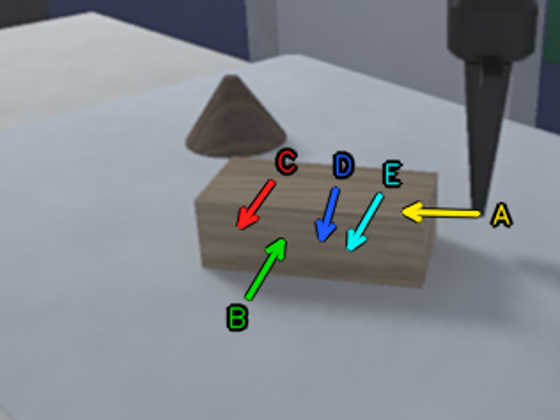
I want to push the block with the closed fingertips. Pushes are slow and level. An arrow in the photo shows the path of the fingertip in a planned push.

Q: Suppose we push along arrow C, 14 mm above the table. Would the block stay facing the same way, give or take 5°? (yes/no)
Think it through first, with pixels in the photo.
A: The push goes from (271, 182) to (241, 225).
In the photo, it goes mostly down.
The center of mass is at (322, 219). Projected to the push's height, it's at (322, 230).
The push's line passes left of the center of mass.
Pushing down, left of the center of mass, turns it counterclockwise.
Answer: no
